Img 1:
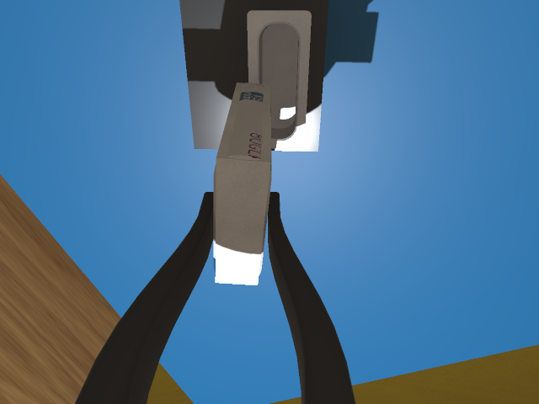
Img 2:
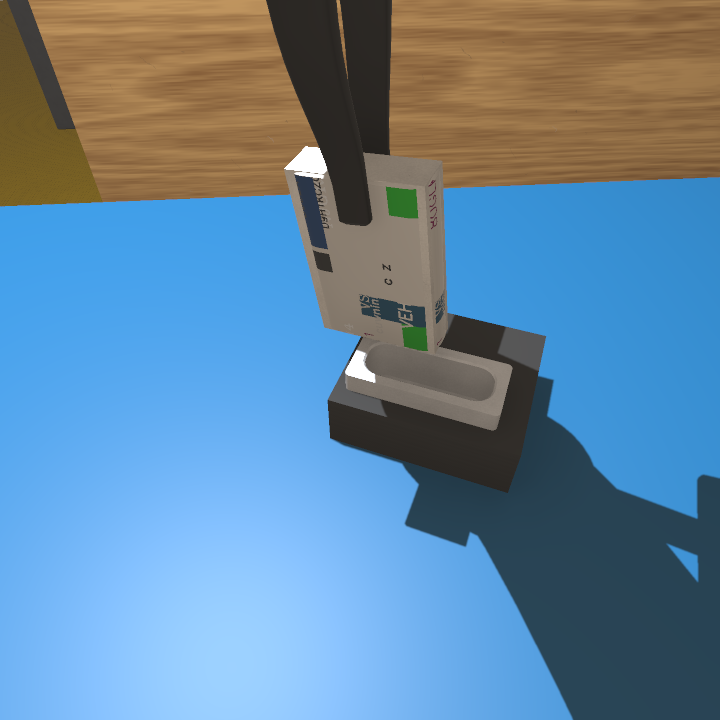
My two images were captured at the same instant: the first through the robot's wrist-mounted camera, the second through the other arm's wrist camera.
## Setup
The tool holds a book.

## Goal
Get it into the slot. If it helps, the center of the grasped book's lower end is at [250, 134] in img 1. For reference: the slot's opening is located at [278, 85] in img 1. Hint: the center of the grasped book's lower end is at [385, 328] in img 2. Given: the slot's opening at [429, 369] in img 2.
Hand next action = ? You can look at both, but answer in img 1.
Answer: Tilt the book's tail end 3° left and 7° up in the image, pivoting on its leading end. Roll it 5° counterclockwise, as seen from its tail end. Shift the book 16.3 mm right and 27.8 mm up in the image. Then guide it straight in.
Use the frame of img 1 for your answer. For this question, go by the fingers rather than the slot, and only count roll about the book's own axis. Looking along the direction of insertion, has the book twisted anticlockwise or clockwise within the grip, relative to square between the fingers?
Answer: clockwise
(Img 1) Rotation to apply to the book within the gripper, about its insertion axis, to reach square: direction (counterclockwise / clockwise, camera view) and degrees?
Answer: counterclockwise, 5°
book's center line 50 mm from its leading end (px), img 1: [245, 176]
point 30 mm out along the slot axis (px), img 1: [275, 95]
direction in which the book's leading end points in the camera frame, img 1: [0.00, -0.57, 0.82]
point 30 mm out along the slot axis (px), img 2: [434, 324]
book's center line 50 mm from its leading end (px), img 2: [374, 248]
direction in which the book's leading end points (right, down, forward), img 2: [0.14, 0.67, 0.73]
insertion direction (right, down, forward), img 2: [0.01, 0.69, 0.72]
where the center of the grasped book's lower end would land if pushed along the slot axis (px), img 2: [385, 334]
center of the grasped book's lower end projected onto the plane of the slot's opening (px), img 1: [251, 132]
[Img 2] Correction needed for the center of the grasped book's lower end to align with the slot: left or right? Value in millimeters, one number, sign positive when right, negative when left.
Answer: 23.1
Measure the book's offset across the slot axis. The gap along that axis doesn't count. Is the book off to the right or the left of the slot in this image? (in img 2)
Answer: The left
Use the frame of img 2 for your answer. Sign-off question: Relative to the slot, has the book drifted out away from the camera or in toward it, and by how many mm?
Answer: Out away from the camera, 22.4 mm
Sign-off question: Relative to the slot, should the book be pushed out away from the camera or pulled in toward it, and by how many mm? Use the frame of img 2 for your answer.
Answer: In toward the camera, 22.4 mm
